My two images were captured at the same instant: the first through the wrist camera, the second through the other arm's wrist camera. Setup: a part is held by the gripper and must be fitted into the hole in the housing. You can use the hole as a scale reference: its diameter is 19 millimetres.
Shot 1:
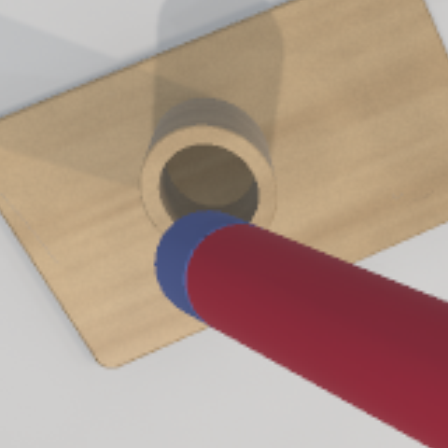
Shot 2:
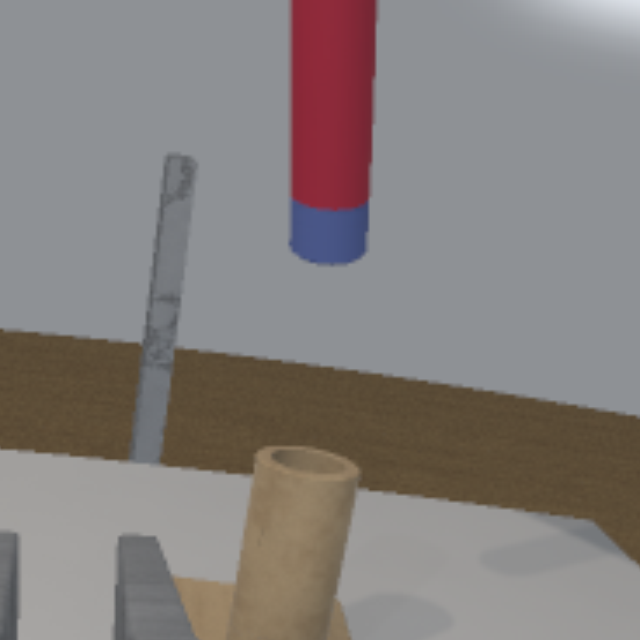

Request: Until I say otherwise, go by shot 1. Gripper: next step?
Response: Swing the part's back end 22 degrees left, pivoting on its leading end. Shift the part 4 mm toward the top of the picture. Then slide it straight in.

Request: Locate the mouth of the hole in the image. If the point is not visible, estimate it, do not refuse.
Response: [209, 191]

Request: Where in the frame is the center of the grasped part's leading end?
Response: [207, 264]

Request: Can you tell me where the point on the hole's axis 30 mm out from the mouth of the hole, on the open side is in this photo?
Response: [208, 218]

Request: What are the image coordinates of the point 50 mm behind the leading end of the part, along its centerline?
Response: [341, 327]

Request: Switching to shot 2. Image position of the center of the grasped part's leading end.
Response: [328, 249]

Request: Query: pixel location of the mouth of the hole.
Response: [308, 461]

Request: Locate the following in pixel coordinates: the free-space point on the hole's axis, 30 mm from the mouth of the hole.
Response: [328, 344]

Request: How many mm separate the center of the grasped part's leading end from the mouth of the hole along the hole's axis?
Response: 53 mm

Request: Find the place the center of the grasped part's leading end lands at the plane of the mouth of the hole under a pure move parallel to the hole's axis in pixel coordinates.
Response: [294, 457]

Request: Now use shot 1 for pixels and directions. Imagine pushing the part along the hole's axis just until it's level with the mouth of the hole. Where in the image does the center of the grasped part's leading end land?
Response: [210, 210]
